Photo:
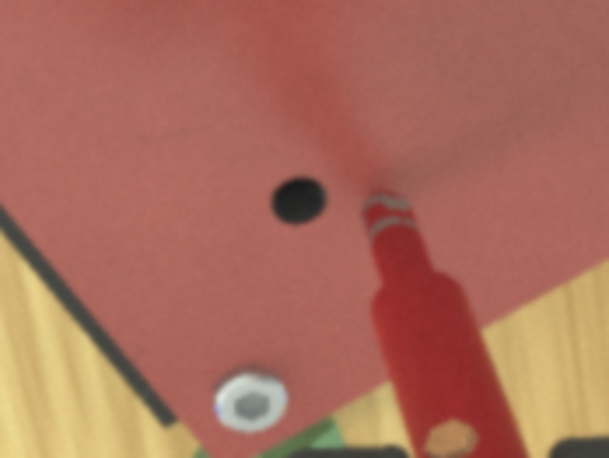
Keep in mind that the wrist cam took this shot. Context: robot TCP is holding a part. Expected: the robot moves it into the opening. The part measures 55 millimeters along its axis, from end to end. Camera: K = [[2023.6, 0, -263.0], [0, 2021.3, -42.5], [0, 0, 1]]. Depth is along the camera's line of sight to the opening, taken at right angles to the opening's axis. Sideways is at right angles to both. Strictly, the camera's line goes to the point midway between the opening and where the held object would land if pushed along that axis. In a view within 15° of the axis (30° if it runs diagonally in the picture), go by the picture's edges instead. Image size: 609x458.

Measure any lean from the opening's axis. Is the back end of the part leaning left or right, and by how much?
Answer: Left, 4°
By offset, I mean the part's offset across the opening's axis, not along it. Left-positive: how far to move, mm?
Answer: 5.3 mm
